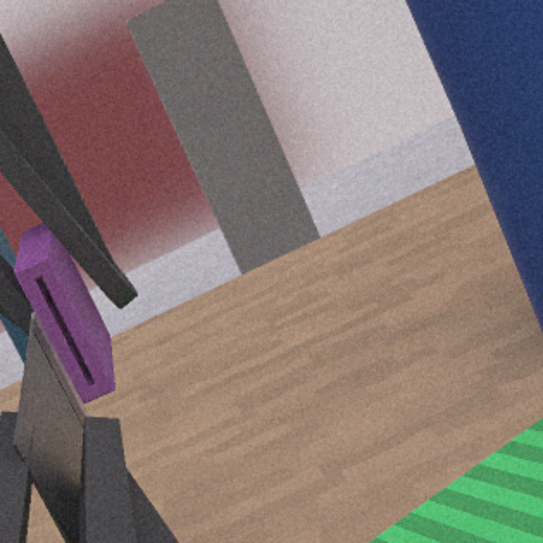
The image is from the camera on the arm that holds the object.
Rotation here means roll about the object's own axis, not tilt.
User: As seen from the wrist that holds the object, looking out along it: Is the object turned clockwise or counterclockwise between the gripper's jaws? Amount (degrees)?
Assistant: counterclockwise, 29°

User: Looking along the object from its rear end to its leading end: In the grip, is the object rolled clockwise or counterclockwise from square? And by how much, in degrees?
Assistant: counterclockwise, 29°

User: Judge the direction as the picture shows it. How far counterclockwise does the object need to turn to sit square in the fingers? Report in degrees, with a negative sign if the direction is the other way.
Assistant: -29
